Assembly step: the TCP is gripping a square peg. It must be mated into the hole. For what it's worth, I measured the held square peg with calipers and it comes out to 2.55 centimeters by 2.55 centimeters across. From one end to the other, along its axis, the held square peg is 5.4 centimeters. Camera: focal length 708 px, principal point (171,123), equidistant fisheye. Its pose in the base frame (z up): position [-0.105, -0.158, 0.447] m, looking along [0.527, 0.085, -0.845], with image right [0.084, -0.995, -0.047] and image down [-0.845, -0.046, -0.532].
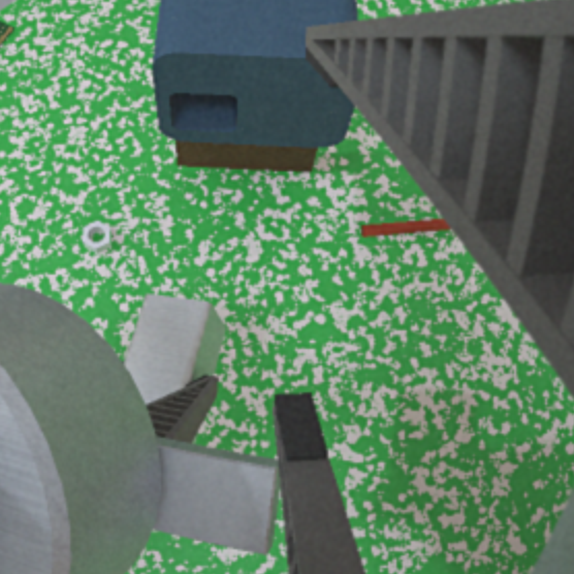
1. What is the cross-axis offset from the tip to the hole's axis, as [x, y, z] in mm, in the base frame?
[0.0, -0.4, -7.5]
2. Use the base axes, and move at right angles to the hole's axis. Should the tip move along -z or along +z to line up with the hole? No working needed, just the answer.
-z
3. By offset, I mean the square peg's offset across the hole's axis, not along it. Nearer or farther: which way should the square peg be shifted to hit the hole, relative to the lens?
Farther
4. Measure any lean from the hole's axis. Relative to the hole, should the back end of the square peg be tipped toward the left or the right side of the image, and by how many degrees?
Toward the right side, 11 degrees
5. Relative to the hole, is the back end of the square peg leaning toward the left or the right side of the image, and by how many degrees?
Toward the left side, 11 degrees
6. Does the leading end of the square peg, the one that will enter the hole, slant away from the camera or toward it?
away
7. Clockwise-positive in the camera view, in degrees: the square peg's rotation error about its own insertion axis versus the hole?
-16°
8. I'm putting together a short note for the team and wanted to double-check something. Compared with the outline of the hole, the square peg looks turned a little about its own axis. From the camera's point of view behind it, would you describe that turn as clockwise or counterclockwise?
Counterclockwise
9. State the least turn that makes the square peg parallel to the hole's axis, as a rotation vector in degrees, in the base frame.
[0, -4, 11]
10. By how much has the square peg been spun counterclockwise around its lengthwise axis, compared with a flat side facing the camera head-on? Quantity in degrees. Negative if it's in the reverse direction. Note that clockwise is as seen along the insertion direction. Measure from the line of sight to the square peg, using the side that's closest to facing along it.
22
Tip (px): (186,312)
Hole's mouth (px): (203,113)
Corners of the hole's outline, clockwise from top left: (168,92), (238,95), (236,132), (171,129)
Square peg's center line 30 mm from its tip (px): (164,388)
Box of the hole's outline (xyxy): [168, 92, 238, 132]
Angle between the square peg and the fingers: 60 deg
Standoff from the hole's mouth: 91.1 mm
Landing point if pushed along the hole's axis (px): (202,103)
